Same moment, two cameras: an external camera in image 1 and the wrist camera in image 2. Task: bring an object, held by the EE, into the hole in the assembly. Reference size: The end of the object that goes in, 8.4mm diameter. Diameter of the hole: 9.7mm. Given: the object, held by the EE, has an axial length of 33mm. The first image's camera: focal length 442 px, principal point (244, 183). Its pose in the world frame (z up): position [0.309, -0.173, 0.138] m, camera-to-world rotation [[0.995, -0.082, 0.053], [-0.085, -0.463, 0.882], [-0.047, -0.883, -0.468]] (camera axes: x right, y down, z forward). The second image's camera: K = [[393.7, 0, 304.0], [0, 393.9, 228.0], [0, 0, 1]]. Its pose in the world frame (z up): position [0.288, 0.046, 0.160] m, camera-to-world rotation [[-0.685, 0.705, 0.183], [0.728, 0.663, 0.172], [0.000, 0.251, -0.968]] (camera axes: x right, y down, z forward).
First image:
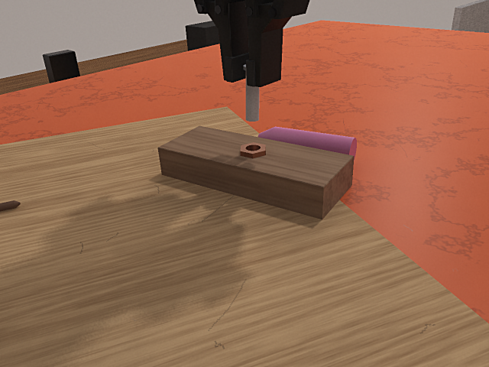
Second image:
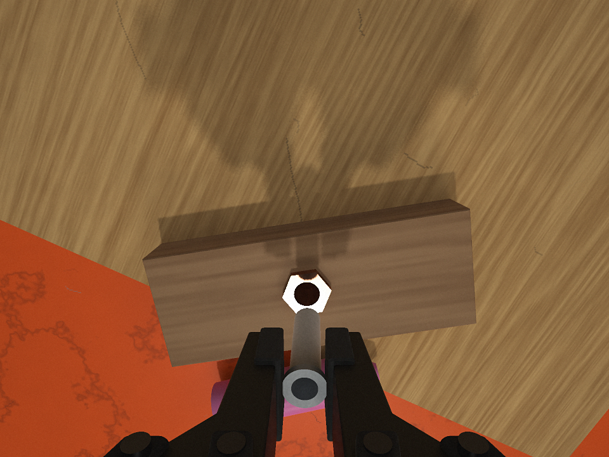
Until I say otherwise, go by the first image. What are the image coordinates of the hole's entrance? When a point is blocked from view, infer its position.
(253, 147)
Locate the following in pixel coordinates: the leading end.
(252, 119)
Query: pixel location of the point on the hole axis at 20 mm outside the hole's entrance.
(251, 118)
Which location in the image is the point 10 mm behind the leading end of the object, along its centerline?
(252, 103)
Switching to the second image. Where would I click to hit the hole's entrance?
(306, 294)
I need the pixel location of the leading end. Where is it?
(307, 319)
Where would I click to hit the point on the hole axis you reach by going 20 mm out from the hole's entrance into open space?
(307, 319)
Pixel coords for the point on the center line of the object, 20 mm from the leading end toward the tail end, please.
(305, 356)
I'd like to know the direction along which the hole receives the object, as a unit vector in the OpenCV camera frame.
[0.00, -0.25, 0.97]
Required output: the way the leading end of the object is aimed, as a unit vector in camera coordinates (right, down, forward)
[0.03, -0.29, 0.96]
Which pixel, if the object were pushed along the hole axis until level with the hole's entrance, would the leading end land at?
(306, 295)
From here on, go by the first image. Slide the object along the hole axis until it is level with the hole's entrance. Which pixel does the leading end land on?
(253, 147)
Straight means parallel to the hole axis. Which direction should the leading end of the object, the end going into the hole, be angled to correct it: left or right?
right
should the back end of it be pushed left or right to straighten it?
left
